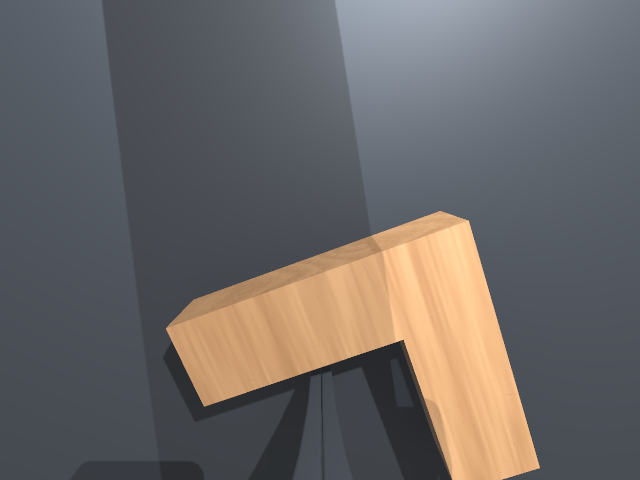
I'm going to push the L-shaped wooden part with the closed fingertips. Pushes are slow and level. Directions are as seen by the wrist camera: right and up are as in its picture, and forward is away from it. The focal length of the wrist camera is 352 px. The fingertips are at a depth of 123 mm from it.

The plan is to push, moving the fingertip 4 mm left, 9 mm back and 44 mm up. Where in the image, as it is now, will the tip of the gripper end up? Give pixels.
(310, 255)

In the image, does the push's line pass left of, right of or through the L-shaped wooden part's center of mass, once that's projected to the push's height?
Left of it

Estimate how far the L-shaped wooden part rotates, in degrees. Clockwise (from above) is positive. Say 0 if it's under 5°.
36
